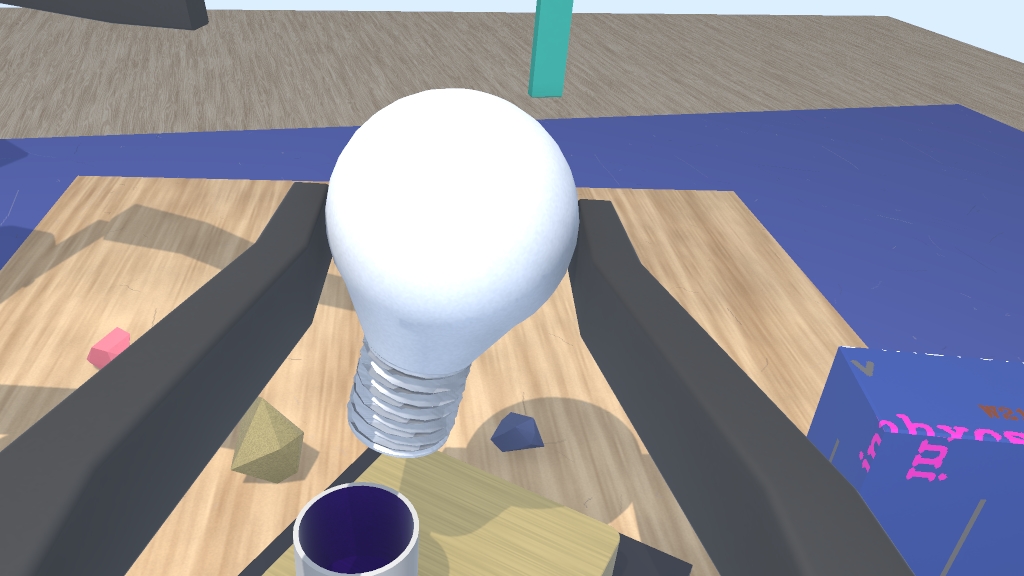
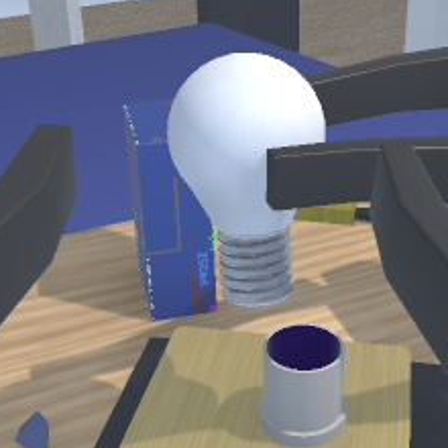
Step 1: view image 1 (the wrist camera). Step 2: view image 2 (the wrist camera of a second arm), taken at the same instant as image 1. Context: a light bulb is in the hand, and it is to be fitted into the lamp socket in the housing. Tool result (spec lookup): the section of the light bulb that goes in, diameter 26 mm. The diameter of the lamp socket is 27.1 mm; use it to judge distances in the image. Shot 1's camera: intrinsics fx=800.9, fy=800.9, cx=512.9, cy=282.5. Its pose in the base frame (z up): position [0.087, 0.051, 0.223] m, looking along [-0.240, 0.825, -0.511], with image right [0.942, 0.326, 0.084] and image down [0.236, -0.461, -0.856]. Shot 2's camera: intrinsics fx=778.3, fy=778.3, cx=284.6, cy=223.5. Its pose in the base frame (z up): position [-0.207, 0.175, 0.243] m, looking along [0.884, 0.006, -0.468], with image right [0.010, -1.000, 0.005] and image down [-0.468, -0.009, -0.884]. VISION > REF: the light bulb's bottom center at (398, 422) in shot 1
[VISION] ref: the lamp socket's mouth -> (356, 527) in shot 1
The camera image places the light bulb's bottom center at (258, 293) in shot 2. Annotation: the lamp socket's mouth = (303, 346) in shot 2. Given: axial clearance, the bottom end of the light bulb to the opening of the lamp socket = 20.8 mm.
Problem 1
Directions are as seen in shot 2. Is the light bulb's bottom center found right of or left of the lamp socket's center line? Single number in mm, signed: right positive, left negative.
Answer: -16.2
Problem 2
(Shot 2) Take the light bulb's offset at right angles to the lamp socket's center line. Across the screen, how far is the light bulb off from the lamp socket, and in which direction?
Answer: 16.2 mm to the left
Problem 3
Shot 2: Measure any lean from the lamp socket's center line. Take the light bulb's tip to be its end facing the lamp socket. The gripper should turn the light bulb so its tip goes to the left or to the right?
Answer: So the tip goes to the left.
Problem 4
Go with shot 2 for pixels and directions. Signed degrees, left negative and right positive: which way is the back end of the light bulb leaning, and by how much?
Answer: -3°
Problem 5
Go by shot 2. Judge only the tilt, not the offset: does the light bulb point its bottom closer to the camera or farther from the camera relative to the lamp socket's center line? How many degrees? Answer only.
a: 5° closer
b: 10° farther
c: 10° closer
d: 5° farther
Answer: c
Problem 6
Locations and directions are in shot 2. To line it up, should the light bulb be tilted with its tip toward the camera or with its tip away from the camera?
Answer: Tilt it 10° with its tip away from the camera.
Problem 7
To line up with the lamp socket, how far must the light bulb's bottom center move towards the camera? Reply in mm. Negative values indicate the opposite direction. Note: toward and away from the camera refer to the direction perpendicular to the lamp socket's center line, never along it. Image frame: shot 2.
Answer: 3.0
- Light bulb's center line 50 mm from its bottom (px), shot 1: (445, 246)
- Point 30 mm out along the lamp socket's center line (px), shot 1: (354, 431)
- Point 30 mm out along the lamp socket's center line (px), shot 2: (305, 275)
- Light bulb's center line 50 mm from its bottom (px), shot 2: (248, 154)
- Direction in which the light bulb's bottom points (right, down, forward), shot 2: [0.06, 0.95, 0.30]
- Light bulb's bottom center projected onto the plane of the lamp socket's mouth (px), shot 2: (259, 341)
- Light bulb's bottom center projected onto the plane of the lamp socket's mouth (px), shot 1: (398, 485)
